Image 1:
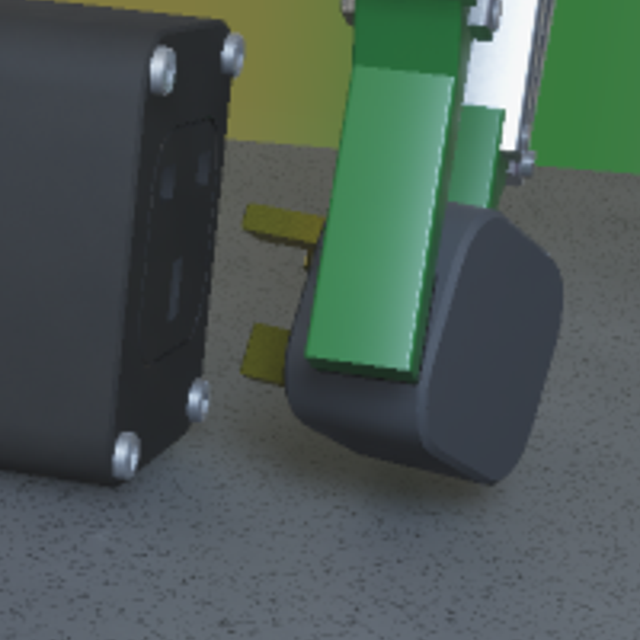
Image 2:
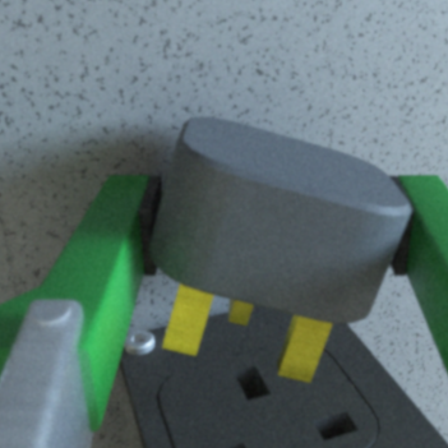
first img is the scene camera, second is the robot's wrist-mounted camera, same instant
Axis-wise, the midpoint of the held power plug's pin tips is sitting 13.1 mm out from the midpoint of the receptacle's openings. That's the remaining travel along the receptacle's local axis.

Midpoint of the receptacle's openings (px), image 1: [179, 239]
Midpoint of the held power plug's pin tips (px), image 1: [264, 302]
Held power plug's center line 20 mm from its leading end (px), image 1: [383, 327]
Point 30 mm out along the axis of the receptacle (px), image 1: [378, 265]
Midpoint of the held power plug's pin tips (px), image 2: [236, 334]
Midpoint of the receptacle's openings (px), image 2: [264, 407]
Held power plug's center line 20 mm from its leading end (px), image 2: [265, 246]
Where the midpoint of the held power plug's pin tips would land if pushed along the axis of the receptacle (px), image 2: [237, 384]
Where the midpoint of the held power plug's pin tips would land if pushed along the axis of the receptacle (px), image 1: [179, 291]
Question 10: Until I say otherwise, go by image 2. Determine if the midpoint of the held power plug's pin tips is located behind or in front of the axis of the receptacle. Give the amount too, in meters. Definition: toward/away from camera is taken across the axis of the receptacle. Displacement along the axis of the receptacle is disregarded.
0.0066 m behind
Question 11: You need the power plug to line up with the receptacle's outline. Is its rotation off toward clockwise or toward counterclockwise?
It's off toward clockwise.
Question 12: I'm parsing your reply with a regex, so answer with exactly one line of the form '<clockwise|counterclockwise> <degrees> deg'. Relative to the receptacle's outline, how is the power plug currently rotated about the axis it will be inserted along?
clockwise 21 deg
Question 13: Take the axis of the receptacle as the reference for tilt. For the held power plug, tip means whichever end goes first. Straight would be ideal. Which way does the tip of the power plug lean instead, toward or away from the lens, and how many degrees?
Toward the lens, 7°
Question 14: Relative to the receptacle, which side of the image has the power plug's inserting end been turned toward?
Left
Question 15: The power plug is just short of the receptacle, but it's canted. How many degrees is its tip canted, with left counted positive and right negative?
+16°
